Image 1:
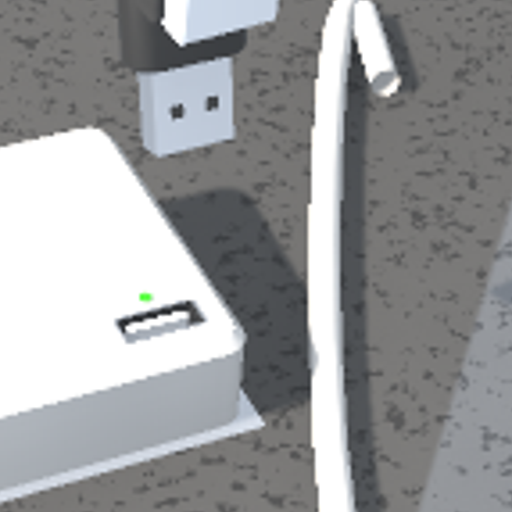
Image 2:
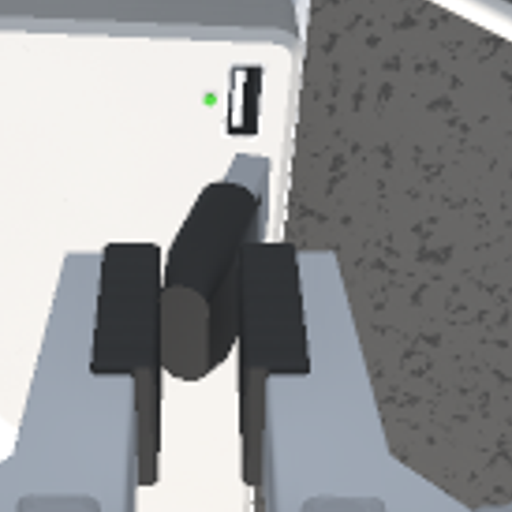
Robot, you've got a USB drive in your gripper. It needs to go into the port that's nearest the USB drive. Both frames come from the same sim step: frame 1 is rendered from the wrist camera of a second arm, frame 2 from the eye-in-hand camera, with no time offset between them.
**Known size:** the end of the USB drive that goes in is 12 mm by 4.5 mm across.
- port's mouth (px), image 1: (160, 321)
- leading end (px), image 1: (188, 143)
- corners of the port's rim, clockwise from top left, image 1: (114, 320), (191, 300), (205, 321), (128, 342)
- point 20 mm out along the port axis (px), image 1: (166, 211)
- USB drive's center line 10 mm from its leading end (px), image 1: (184, 70)
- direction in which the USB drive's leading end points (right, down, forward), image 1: [0.01, 0.77, 0.64]
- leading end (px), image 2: (252, 194)
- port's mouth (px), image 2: (244, 101)
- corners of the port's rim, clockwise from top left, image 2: (231, 64), (263, 65), (256, 136), (225, 135)
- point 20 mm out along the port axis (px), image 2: (248, 169)
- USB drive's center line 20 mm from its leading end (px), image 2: (211, 277)
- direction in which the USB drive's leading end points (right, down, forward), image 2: [0.31, -0.48, 0.82]
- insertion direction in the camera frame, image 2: [0.03, -0.54, 0.84]
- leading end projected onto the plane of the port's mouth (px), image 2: (244, 84)
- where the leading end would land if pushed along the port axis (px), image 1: (178, 315)
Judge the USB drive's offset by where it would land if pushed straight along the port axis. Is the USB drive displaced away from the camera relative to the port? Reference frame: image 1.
Yes
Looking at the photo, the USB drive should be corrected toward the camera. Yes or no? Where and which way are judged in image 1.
Yes
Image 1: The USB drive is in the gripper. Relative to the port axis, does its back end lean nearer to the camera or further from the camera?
further
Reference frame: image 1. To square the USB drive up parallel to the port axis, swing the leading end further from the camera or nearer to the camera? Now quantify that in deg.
15° further
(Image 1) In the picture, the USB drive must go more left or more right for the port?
More left
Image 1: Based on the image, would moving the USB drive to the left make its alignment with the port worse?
No
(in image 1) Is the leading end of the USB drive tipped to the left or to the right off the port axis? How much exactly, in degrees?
6° right
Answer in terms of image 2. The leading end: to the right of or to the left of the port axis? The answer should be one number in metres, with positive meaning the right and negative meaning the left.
0.000
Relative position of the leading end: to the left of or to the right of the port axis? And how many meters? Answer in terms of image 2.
0.000 m
